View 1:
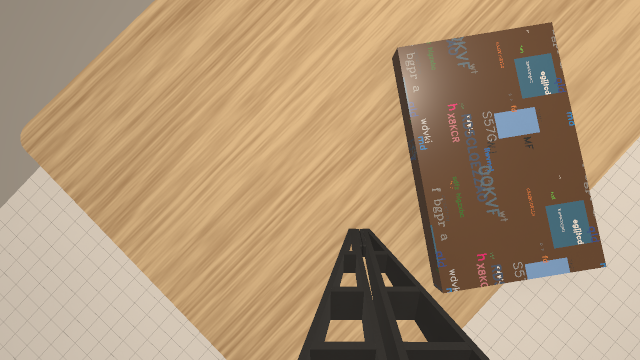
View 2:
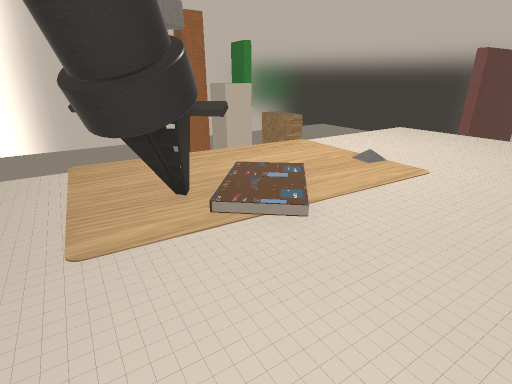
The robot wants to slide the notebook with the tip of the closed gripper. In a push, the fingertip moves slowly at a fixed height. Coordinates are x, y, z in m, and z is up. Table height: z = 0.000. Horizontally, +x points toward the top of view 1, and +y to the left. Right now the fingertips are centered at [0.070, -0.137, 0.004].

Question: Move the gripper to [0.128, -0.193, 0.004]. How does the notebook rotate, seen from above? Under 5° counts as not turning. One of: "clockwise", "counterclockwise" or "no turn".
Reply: clockwise
